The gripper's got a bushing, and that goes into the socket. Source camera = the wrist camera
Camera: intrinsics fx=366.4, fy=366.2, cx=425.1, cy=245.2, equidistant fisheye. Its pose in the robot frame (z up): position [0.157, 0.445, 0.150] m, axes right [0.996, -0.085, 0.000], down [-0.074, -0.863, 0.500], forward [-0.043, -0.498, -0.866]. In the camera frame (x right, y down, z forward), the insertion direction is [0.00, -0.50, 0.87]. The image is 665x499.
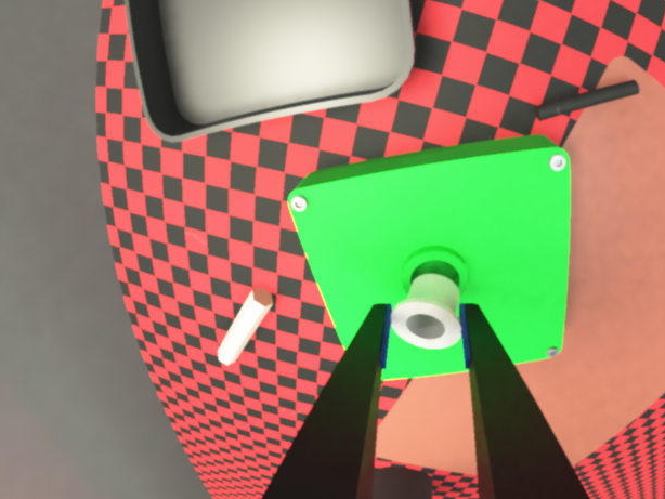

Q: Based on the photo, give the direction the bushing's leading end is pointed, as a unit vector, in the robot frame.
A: [0.23, 0.14, -0.96]

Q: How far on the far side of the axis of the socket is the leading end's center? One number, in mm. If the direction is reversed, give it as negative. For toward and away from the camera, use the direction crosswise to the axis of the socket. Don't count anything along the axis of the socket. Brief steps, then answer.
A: Leading end at (435, 292), socket at (435, 280)
Gap along the axis ≈ 3.1 mm
Pushed straight in, it lands at (435, 287)
Its miss has a component of 6.6 px to the far side
Scale that way ≈ 1.95 px/mm
Offset = 6.6 / 1.95 = 3.4 mm
Answer: 3.4

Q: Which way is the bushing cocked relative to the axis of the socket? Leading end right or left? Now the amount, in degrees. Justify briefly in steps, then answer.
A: Leading end at (435, 292)
10 mm back along its center line: (430, 310)
If it were straight, that would be at (435, 307)
The difference has a component of 5.7 px left
At about 2.57 px/mm, that's 5.7 / 2.57 = 2.2 mm
Its back end leans asin(2.2 / 10) = 13° that way, so its leading end points right
Answer: Right, 13°

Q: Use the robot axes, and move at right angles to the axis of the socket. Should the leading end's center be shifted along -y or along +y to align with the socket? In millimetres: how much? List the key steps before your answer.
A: Move right ≈ 0.1 mm, along [1.00, -0.04, 0.00]
Move to the far side ≈ -3.4 mm, along [-0.04, -1.00, 0.00]
y: 0.1 × -0.04 + -3.4 × -1.0 = 3.4 mm
Answer: +y, 3.4 mm

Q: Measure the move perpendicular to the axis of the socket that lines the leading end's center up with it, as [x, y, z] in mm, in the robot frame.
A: [0.2, 3.4, 0.0]

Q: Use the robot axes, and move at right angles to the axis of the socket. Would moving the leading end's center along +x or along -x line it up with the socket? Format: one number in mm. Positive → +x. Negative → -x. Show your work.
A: Move right ≈ 0.1 mm, along [1.00, -0.04, 0.00]
Move to the far side ≈ -3.4 mm, along [-0.04, -1.00, 0.00]
x: 0.1 × 1.0 + -3.4 × -0.04 = 0.2 mm
Answer: 0.2

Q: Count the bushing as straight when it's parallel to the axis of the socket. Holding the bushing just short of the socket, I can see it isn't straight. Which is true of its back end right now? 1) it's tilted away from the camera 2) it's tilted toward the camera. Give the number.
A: 1
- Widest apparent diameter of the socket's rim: 50 px
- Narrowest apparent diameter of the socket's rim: 40 px
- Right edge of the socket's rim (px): (460, 279)
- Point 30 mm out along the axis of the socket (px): (436, 331)
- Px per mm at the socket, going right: 2.4
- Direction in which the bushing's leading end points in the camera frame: [0.22, -0.62, 0.76]
